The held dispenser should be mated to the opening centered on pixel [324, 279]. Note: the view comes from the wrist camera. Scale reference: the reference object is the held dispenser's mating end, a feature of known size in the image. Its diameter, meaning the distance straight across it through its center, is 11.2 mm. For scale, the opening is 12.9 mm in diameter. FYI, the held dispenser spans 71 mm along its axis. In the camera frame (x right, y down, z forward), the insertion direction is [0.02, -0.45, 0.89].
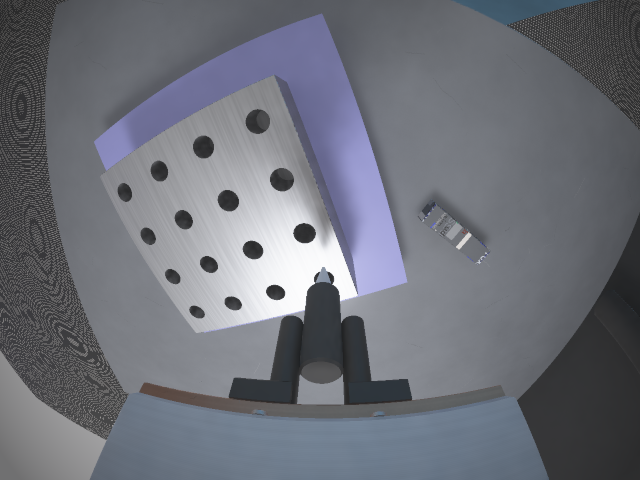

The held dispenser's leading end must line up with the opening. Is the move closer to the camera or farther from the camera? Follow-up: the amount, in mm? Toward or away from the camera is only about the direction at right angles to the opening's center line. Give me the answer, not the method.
farther, 14 mm
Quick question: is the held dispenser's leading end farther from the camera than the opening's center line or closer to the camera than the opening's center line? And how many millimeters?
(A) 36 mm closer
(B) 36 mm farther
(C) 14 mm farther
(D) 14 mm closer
D
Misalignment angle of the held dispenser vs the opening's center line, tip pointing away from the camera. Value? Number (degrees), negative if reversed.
0
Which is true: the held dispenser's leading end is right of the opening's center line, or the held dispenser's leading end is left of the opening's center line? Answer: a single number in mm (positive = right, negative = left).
0
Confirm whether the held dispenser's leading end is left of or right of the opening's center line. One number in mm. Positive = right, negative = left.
0
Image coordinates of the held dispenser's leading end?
(323, 268)
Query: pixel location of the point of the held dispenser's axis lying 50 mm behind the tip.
(322, 333)
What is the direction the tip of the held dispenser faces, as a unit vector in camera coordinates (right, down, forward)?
[0.02, -0.45, 0.89]
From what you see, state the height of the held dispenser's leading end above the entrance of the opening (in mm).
10 mm
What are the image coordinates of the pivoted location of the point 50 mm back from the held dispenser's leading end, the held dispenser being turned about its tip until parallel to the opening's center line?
(322, 333)
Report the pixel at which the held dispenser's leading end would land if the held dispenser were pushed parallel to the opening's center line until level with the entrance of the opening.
(323, 259)
